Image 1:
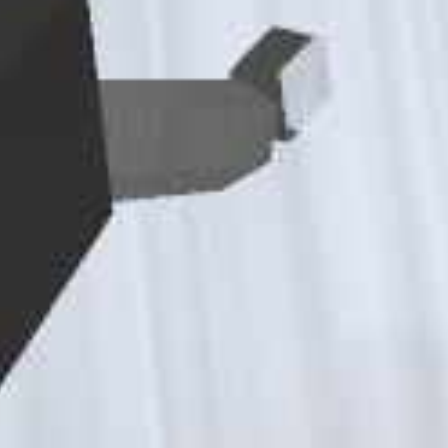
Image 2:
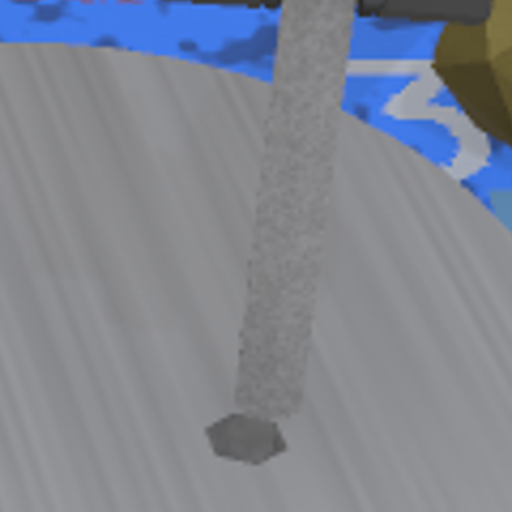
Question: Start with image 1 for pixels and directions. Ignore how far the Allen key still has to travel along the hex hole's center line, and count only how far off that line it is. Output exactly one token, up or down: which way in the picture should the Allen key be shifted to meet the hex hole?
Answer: up
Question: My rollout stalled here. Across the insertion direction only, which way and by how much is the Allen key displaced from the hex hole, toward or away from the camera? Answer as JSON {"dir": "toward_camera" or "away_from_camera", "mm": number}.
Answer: {"dir": "away_from_camera", "mm": 1.3}
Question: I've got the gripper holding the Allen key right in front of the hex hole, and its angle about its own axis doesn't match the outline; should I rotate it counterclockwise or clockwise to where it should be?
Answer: Rotate it 18.5° counterclockwise.
